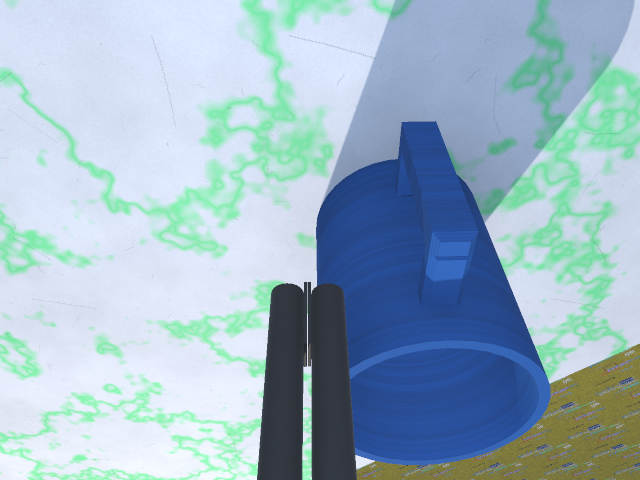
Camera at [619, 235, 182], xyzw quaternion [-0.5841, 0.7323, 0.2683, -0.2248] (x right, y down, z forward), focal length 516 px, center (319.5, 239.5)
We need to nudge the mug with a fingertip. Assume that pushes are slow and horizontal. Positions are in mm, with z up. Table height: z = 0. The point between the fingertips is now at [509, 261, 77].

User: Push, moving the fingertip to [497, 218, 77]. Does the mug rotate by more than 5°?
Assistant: Yes.
